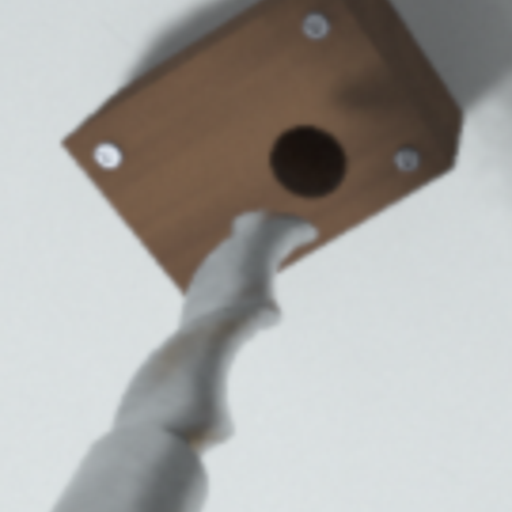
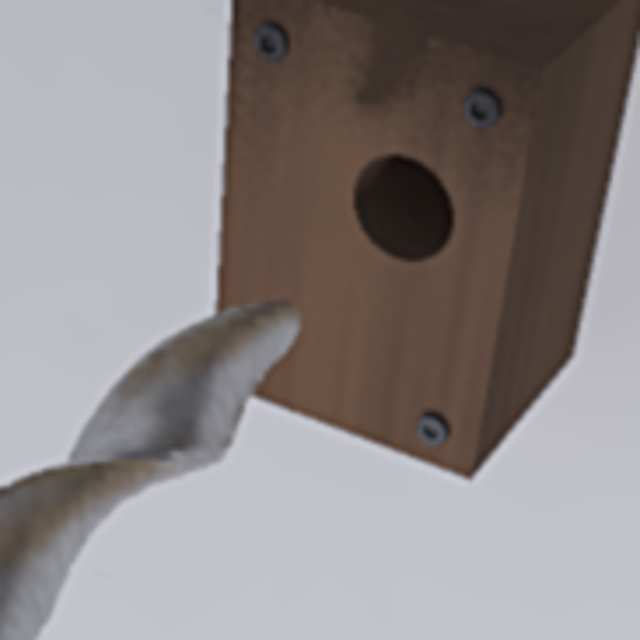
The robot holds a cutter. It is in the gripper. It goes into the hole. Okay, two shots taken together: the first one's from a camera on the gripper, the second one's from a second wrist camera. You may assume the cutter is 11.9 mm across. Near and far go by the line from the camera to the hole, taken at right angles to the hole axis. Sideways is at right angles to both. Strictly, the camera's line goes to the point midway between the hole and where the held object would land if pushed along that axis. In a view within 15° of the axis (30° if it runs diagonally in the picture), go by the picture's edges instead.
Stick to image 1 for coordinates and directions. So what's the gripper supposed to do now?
It's lined up and straight, so guide it straight in.
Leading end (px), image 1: (274, 229)
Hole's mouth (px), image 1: (308, 162)
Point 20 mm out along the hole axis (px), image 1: (287, 202)
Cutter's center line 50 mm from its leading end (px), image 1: (193, 387)
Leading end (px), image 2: (261, 337)
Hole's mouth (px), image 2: (403, 208)
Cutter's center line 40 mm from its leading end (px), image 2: (19, 554)
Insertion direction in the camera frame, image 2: [0.47, -0.57, 0.67]
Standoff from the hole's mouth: 31.3 mm
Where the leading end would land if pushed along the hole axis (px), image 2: (403, 208)
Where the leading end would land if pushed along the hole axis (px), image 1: (308, 162)
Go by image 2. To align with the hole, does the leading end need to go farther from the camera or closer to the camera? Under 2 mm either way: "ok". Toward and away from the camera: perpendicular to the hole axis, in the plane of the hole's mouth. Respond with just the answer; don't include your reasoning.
ok
